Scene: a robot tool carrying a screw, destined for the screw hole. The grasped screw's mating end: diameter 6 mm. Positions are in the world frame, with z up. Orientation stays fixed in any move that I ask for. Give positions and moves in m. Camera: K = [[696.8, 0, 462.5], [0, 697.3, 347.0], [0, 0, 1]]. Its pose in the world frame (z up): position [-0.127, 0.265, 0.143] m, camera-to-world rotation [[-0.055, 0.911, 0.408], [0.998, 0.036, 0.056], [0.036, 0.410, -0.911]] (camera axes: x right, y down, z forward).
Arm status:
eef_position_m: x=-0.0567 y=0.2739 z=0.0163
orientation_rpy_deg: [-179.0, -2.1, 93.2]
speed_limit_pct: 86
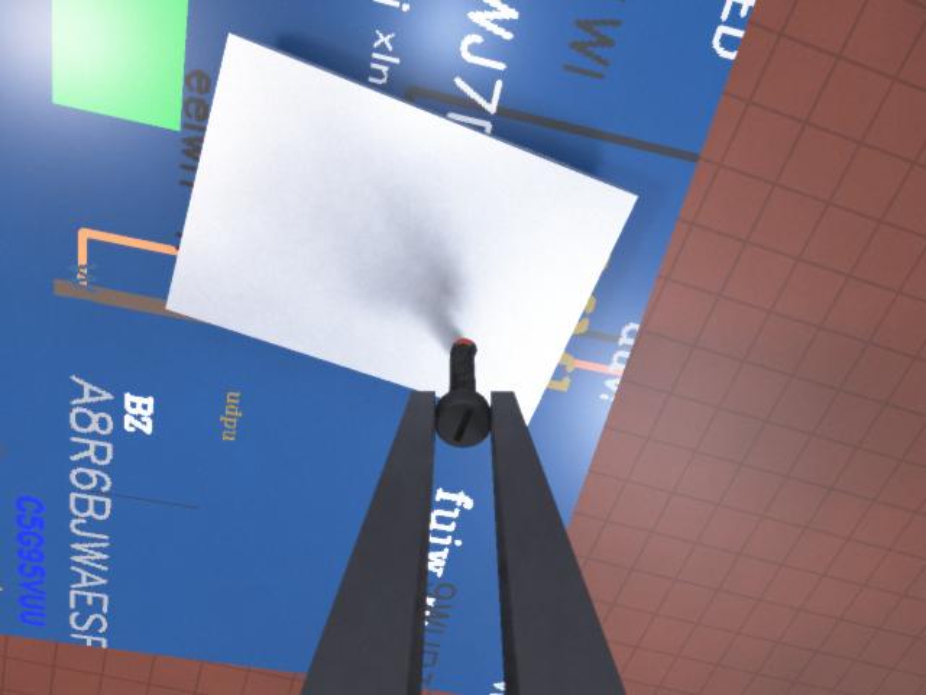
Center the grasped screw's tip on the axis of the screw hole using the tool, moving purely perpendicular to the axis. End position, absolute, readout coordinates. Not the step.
x=-0.0576 y=0.2744 z=0.0163

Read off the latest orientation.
[-179.0, -2.1, 93.2]
